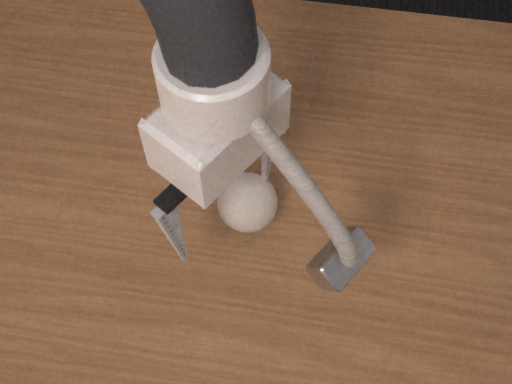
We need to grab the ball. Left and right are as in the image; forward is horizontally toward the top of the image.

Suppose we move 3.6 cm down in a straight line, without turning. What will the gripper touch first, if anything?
The ball
